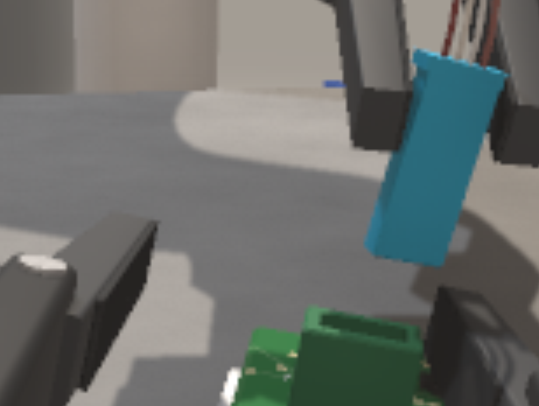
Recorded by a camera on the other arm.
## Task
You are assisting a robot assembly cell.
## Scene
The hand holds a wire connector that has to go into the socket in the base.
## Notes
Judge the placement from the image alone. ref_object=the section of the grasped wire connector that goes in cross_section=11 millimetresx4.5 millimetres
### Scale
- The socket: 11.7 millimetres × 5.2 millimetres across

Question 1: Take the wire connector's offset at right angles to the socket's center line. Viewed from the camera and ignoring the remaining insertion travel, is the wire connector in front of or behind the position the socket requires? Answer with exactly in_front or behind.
behind
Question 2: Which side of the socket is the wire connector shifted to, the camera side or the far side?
The far side, 15 mm.
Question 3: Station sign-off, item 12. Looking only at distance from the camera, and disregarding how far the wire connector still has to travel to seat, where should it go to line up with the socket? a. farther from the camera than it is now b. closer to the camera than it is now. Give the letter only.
b
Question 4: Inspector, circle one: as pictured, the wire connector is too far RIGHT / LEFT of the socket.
Right
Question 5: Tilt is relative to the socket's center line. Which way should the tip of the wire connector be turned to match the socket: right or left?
Right
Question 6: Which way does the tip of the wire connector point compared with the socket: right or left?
Left
